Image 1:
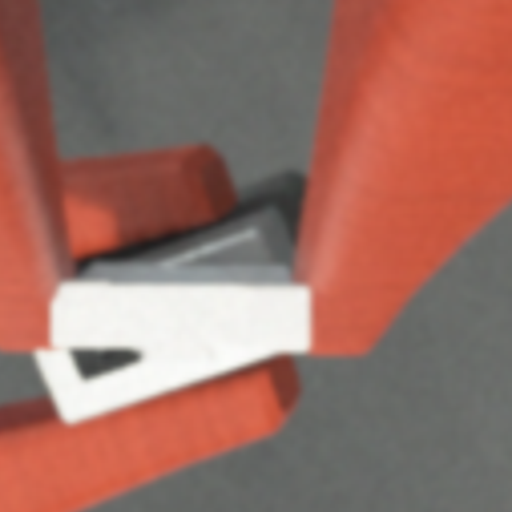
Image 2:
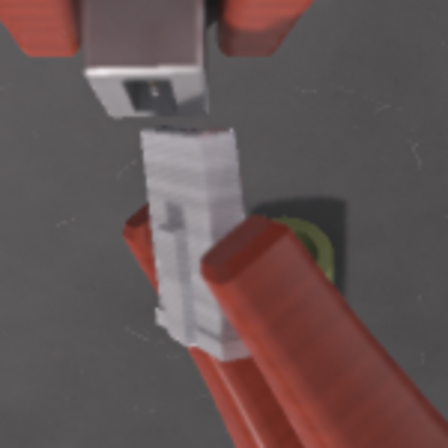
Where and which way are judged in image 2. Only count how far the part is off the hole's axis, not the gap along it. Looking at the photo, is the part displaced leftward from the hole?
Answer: No
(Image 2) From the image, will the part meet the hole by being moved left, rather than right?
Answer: Yes
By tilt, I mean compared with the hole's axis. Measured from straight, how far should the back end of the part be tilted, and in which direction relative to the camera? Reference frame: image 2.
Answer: 13°, toward the camera
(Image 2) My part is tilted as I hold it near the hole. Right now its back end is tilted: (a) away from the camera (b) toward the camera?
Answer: a
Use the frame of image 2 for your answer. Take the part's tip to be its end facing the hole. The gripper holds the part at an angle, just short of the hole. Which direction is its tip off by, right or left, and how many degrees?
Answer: Left, 6 degrees
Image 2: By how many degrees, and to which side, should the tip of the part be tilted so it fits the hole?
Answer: 6° to the right
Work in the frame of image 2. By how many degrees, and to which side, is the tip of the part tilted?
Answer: 6° to the left
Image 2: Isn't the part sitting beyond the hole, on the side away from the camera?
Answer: Yes
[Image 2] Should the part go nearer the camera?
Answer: Yes
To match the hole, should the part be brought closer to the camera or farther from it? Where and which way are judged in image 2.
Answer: Closer
